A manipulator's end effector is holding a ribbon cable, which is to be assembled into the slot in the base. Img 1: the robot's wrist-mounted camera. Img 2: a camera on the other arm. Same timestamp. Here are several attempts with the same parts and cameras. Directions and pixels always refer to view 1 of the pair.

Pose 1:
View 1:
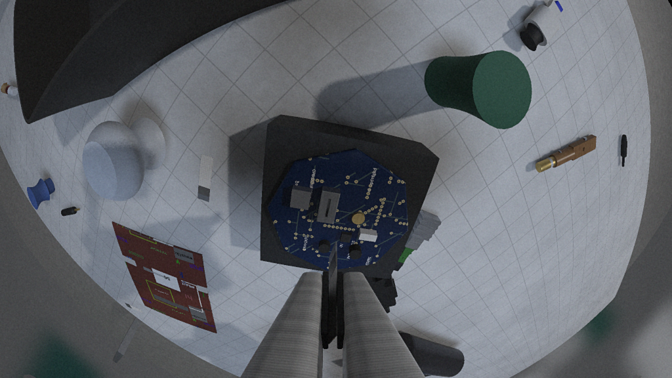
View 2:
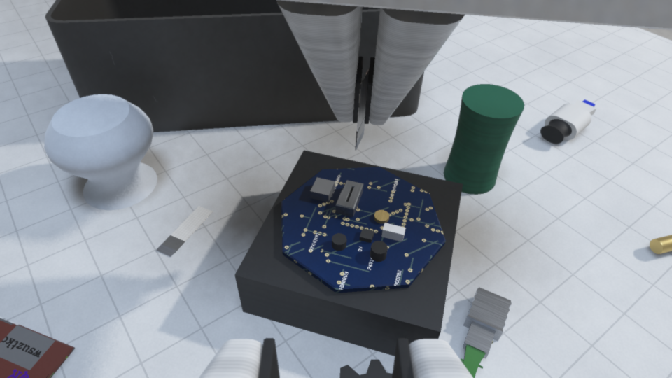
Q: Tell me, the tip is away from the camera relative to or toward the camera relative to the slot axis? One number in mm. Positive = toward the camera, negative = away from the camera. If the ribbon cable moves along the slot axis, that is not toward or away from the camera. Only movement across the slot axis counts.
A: 0
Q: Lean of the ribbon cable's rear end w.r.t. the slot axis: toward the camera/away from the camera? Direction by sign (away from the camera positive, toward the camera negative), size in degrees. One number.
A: 9
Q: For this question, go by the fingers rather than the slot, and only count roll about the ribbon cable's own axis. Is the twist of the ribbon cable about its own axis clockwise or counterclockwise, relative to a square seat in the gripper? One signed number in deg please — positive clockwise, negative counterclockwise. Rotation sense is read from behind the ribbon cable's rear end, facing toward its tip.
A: 15

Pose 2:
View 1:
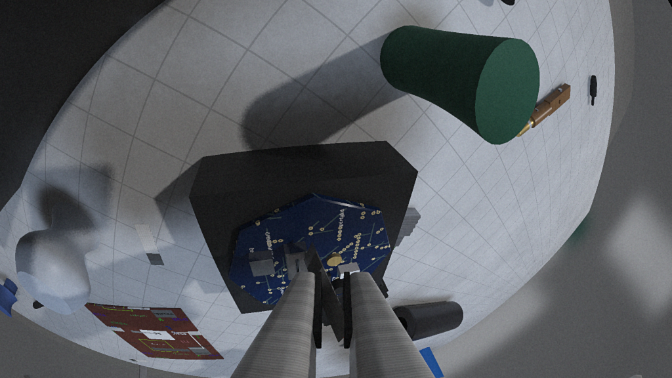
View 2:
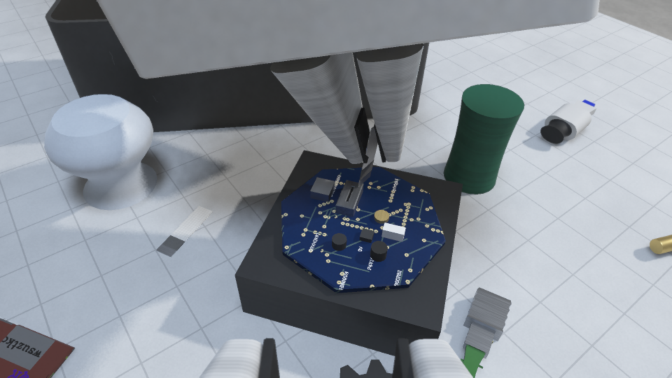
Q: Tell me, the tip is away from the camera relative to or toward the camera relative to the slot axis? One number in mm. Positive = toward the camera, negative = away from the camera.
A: 8
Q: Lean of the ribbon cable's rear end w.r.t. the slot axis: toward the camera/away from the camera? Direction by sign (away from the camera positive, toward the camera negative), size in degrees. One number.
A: 1
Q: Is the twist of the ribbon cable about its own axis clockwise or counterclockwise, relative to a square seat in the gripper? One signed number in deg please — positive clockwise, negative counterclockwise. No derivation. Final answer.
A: 24

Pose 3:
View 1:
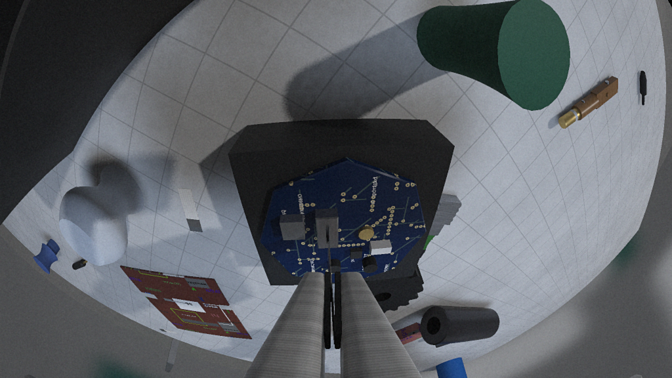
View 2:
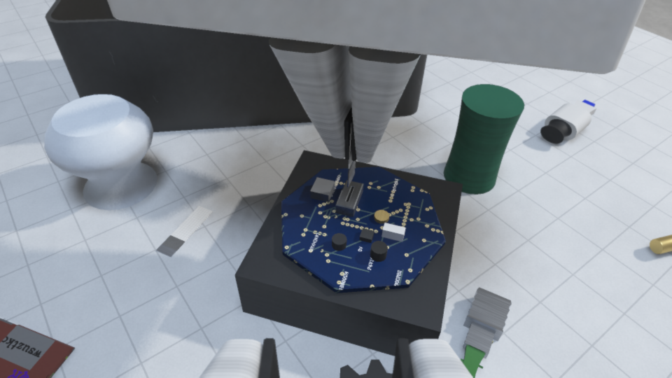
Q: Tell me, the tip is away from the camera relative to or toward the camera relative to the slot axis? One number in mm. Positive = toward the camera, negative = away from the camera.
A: 0
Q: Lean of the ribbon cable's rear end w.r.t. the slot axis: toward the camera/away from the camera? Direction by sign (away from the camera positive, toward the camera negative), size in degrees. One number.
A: 0
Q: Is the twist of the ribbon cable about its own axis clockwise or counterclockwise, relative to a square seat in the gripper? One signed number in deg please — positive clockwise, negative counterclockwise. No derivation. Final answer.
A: 2
